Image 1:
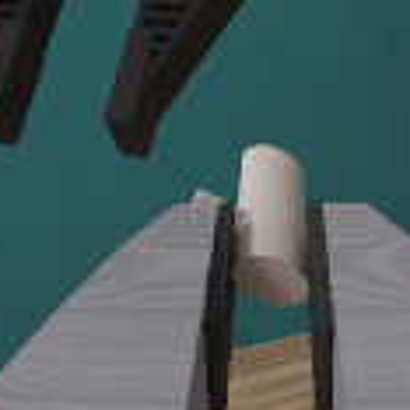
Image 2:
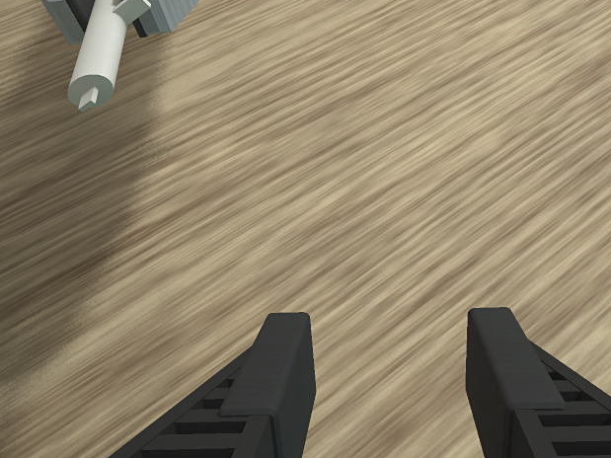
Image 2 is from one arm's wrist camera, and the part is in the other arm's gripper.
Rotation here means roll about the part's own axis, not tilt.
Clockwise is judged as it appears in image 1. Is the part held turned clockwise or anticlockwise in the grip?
Clockwise
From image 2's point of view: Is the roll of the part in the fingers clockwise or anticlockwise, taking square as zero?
Anticlockwise
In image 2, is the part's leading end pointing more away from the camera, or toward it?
Toward
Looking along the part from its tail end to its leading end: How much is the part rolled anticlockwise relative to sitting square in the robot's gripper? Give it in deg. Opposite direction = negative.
-27
